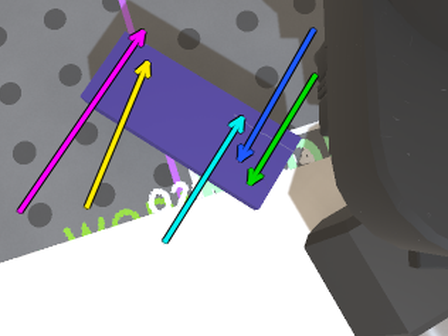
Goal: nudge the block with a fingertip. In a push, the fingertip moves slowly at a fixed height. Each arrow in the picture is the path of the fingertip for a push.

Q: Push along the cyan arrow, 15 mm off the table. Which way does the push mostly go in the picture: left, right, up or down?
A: up

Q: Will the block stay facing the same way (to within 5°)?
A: No.
